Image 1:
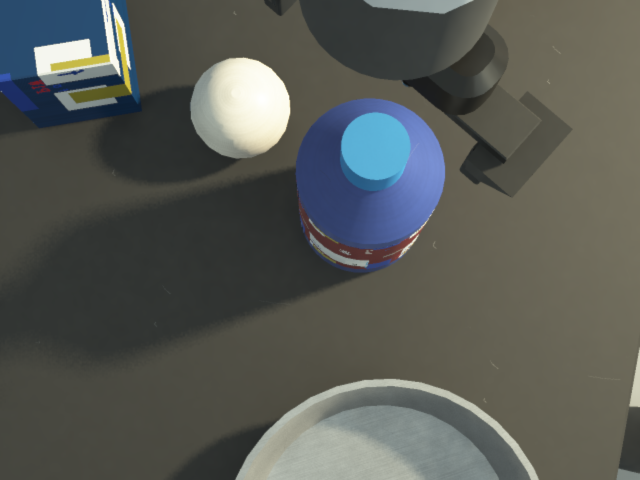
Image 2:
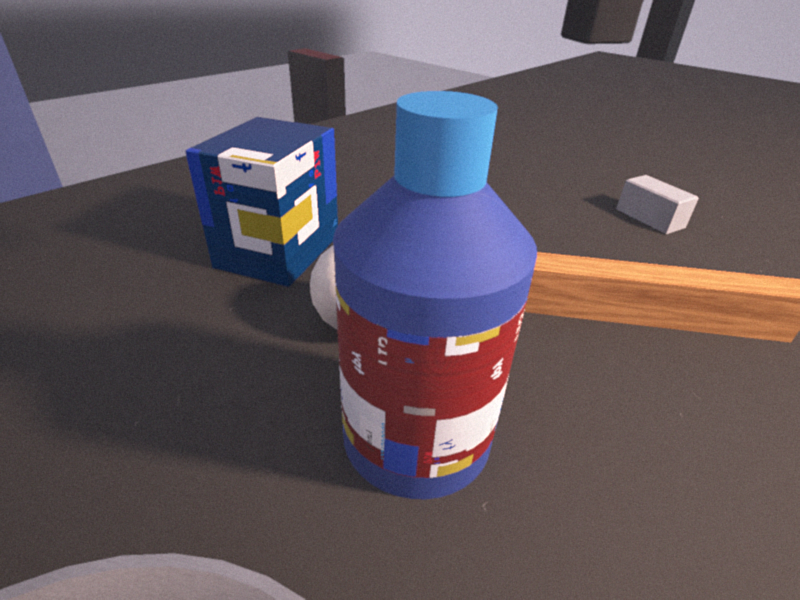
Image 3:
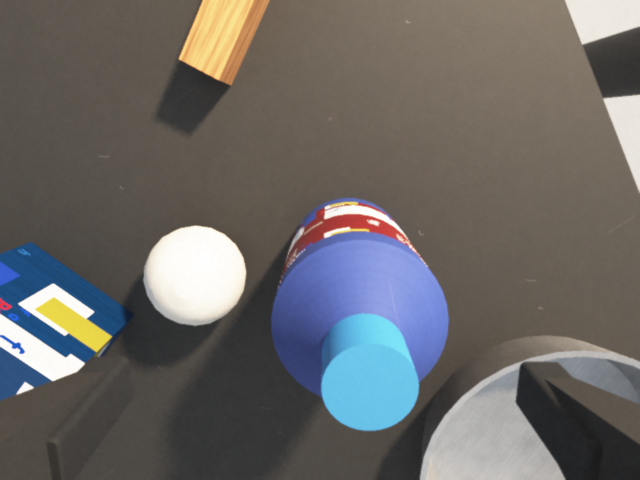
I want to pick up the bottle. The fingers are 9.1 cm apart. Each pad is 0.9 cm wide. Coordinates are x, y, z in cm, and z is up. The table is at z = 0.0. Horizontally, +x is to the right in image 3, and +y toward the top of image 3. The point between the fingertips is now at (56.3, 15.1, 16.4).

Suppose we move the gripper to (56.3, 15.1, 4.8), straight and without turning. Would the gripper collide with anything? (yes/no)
yes
